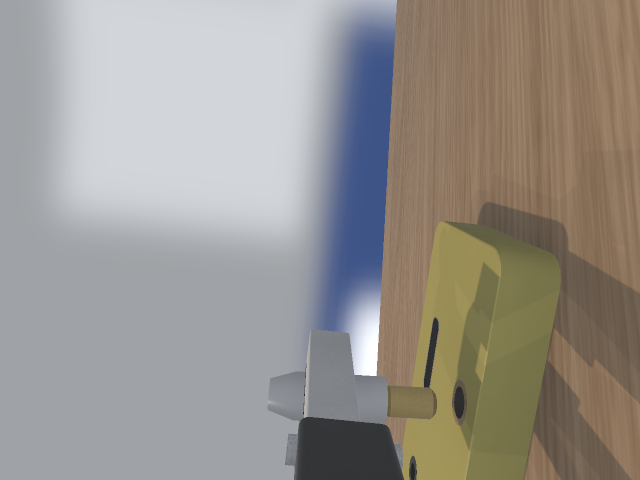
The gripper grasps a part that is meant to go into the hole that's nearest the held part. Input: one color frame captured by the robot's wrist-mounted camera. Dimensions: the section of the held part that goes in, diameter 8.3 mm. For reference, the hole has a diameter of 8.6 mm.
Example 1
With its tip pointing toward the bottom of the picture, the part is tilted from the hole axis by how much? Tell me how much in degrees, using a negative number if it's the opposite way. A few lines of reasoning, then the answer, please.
Tip at [434, 403]
30 mm back along its center line: [325, 397]
If it were straight, that would be at [326, 393]
The difference has a component of 3.9 px toward the bottom of the picture
At about 3.83 px/mm, that's 3.9 / 3.83 = 1.0 mm
Its back end leans asin(1.0 / 30) = 2° that way, so its tip points toward the top of the picture
Answer: -2

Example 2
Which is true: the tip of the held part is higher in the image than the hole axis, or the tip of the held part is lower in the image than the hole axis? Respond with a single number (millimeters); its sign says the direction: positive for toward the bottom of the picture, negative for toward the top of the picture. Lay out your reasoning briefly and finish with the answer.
Tip at [434, 403], hole at [459, 402]
Gap along the axis ≈ 7.0 mm
Pushed straight in, it lands at [459, 405]
Its miss has a component of 3.6 px toward the bottom of the picture
Scale that way ≈ 3.79 px/mm
Offset = 3.6 / 3.79 = 0.9 mm
Answer: +0.9
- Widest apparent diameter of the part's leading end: 22 px
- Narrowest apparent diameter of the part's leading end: 5 px
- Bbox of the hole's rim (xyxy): [454, 386, 464, 418]
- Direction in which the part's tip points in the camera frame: [1.00, 0.07, 0.03]
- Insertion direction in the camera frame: [0.99, 0.11, 0.04]
